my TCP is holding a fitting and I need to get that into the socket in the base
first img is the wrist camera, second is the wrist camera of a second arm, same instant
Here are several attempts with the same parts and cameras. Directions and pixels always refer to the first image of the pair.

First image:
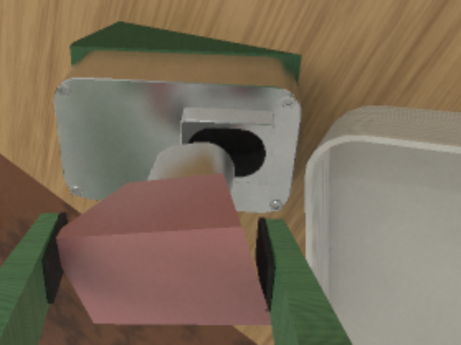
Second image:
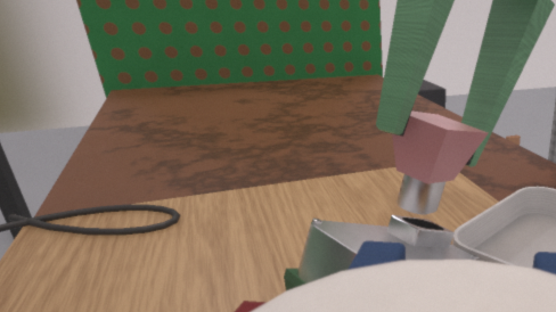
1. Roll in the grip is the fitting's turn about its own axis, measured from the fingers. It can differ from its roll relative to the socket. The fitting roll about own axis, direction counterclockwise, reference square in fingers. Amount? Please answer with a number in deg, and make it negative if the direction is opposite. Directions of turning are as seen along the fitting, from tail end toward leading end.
17.7

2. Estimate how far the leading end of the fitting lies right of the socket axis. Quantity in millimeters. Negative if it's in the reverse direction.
-11

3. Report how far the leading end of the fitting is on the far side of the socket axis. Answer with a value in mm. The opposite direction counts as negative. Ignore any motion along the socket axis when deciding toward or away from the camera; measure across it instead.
1
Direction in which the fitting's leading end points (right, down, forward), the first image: [0.25, -0.55, 0.79]
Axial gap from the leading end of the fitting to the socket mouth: 10 mm

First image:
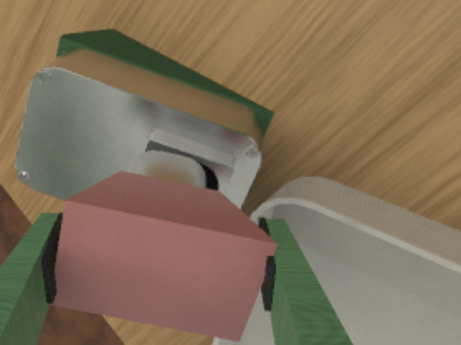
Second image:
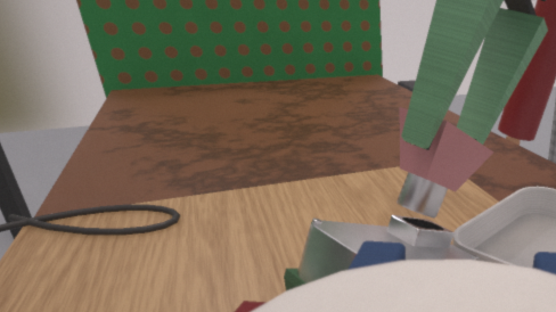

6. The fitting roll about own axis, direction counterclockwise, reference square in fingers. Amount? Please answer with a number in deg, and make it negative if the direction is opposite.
-12.3

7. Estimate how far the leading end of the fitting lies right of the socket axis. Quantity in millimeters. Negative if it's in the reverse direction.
-6

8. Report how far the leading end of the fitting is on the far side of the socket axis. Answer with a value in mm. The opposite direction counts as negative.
-4
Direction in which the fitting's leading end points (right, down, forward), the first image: [0.06, -0.44, 0.90]
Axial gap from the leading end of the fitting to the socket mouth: 7 mm

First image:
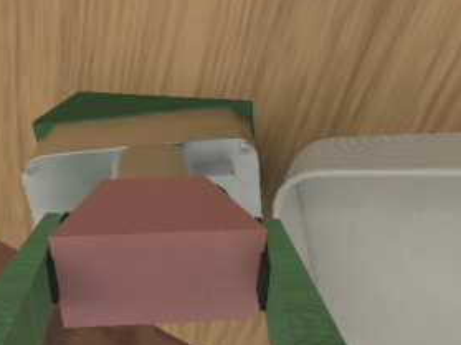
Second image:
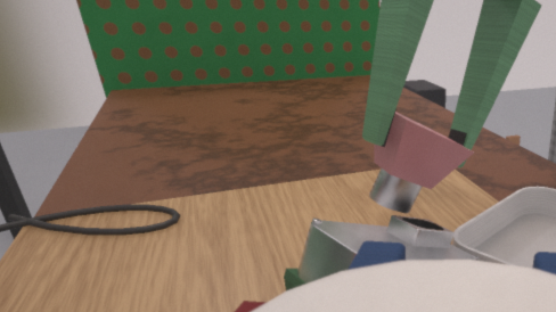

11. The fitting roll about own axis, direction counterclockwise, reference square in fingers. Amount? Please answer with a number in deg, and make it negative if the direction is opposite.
-0.4

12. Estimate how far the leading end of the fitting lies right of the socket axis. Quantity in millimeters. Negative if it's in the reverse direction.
-16

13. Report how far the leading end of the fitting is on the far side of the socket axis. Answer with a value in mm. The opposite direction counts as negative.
-20
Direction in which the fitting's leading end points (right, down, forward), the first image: [-0.04, -0.55, 0.84]
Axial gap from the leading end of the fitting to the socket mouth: 4 mm
